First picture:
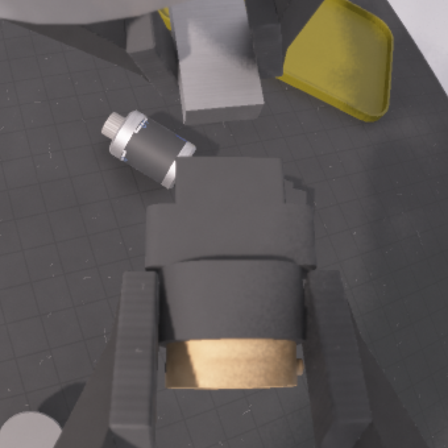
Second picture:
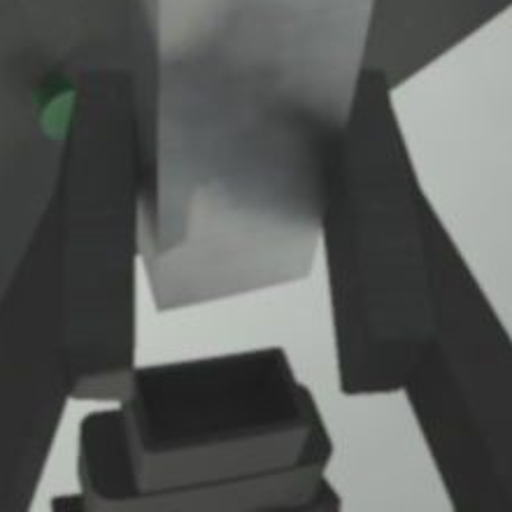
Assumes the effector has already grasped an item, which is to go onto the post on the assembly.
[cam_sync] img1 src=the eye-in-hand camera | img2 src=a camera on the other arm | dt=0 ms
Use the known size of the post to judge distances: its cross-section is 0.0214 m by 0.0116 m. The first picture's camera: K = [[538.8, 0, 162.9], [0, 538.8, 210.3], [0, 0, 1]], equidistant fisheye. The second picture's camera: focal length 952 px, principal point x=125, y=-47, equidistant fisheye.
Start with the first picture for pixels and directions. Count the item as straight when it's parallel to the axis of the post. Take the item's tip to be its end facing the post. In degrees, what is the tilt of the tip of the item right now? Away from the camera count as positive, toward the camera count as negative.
+10.3°
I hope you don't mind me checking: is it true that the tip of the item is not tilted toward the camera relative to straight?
Yes
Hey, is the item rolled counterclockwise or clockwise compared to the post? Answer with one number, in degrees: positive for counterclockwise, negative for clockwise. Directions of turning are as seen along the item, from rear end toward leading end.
1.4
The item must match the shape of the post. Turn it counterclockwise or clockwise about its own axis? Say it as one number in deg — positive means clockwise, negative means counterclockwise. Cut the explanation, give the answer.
1.4
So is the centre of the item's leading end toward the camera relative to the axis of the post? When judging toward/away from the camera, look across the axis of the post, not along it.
yes
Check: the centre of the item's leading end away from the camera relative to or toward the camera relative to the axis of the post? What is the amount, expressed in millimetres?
toward, 12.6 mm
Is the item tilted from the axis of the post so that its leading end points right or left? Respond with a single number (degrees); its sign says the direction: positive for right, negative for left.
5.5
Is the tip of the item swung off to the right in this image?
Yes.
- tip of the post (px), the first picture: x=223, y=114
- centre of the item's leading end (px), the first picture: x=227, y=169
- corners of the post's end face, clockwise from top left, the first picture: x=185, y=110, x=264, y=103, x=257, y=118, x=184, y=125
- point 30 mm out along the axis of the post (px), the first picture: x=238, y=220
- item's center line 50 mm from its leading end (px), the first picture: x=231, y=377
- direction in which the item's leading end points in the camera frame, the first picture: [0.01, -0.94, 0.34]
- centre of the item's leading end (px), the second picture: x=217, y=397
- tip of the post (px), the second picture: x=222, y=260
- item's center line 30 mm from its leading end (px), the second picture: x=194, y=491
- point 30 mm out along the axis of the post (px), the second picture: x=211, y=354
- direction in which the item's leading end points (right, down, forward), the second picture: [0.06, -0.87, -0.49]
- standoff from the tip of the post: 19.0 mm
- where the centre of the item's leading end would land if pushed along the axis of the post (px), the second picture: x=226, y=341
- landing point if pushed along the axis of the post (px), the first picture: x=216, y=98
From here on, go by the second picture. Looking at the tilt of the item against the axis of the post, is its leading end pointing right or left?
right
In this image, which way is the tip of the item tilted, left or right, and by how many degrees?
Right, 3.0 degrees
